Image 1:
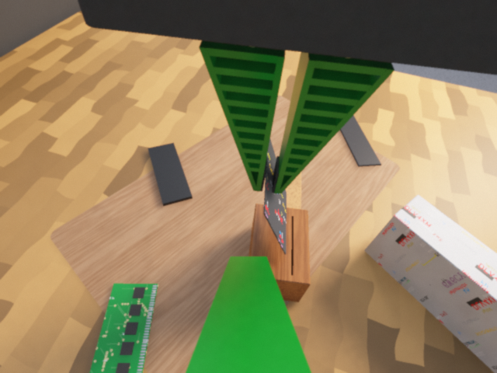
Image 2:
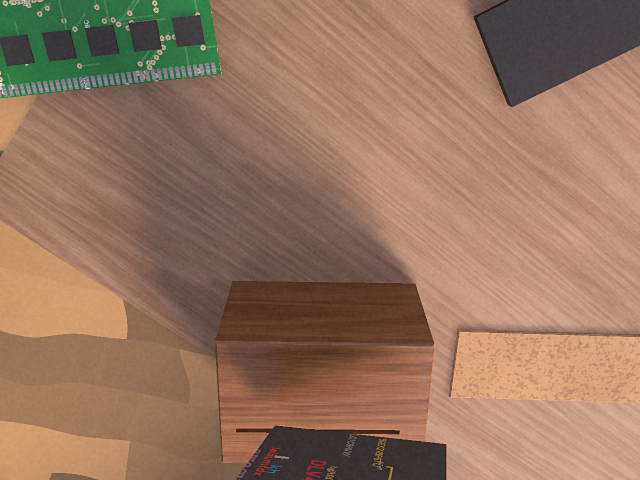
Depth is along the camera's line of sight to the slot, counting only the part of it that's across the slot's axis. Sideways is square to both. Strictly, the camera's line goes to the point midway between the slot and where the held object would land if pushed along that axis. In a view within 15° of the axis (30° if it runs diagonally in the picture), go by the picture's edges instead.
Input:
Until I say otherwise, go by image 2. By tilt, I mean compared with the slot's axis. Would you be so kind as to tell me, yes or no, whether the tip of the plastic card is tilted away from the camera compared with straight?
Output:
Yes
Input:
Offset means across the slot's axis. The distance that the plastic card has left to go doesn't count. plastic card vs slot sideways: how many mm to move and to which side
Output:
13.1 mm, left
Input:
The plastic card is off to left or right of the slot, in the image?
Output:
Right
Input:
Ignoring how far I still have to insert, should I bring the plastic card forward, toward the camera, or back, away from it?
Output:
I should bring it back.
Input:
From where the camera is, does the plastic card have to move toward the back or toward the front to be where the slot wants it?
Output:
back
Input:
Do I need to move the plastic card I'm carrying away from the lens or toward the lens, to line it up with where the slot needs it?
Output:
I need to move it away from the lens.
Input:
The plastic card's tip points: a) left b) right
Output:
b
